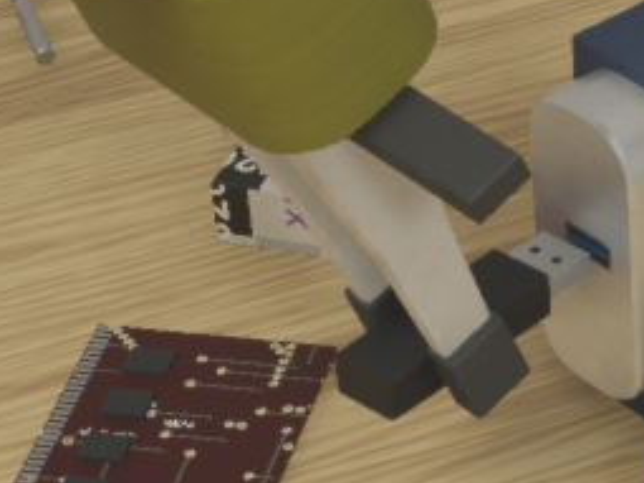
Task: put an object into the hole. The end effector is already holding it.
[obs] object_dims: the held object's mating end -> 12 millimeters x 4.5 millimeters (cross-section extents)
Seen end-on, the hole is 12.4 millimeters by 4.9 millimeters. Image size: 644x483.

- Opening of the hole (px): (588, 245)
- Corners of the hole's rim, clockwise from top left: (566, 221), (609, 249), (610, 270), (567, 242)
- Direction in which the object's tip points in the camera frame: [0.66, -0.45, 0.60]
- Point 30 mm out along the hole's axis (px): (462, 311)
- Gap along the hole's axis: 2.9 mm
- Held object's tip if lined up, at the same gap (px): (576, 252)
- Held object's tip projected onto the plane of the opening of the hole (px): (578, 245)
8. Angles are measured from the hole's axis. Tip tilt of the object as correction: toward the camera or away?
As correction, the tip should be tilted 6° toward the camera.
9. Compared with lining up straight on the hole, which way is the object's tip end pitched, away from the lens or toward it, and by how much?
Away from the lens, 6°
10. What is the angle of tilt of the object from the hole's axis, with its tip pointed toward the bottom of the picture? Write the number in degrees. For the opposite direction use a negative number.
-5
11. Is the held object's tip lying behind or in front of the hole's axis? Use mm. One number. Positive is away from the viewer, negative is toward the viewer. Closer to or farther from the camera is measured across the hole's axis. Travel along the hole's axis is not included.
3.0
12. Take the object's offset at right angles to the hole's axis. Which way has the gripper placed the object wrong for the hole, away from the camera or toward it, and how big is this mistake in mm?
Away from the camera, 3.0 mm.
